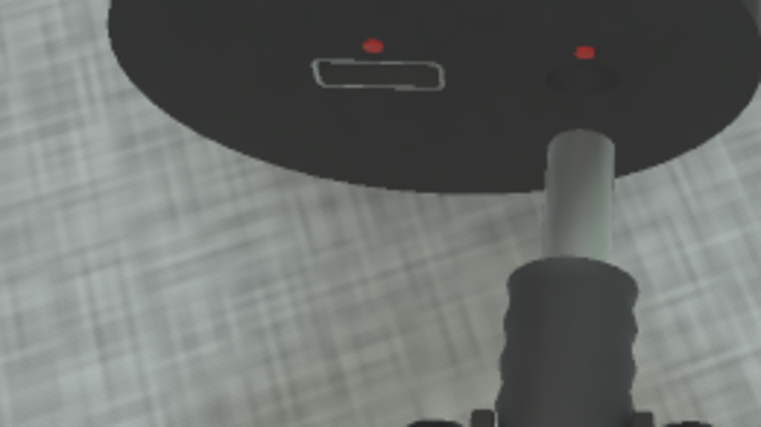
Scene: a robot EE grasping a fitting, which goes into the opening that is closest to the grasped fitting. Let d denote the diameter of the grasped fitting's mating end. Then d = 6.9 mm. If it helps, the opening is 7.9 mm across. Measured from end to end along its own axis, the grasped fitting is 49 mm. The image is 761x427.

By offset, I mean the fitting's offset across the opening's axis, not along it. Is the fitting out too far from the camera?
No
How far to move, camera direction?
2.4 mm away from the camera.
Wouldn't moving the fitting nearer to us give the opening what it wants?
No
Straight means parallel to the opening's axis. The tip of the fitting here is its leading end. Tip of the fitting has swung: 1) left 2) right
2
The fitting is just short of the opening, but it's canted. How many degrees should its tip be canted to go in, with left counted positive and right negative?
+2.7°
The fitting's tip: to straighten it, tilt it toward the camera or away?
Toward, by 9.9°.
